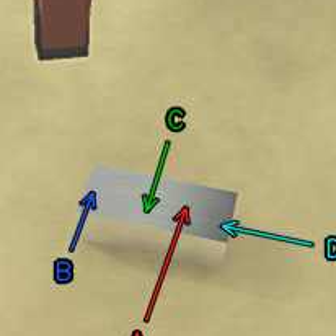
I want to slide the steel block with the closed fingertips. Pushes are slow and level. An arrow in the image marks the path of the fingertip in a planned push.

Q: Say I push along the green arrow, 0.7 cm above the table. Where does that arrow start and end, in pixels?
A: From [167, 142] to [146, 210]

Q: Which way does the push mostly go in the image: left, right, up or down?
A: down

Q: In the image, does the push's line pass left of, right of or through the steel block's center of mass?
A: Left of it

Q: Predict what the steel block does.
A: It slides, and turns counterclockwise by about 25° (seen from above).
